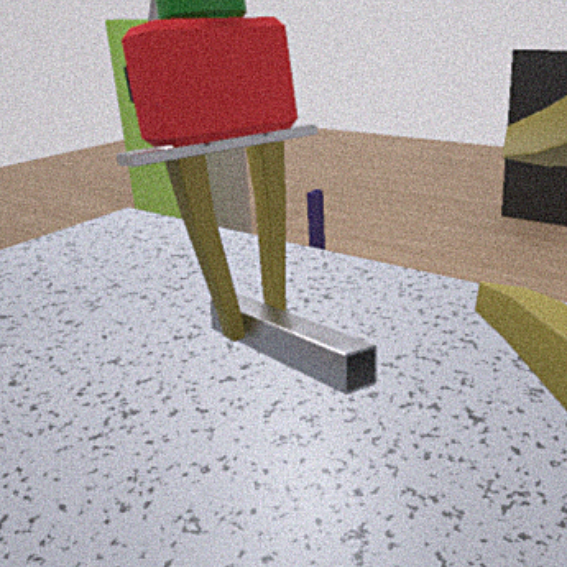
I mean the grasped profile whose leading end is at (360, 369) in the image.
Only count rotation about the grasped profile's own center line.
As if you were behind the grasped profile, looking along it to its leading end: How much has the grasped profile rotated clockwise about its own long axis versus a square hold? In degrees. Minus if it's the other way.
-8

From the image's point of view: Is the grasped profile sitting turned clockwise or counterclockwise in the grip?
clockwise
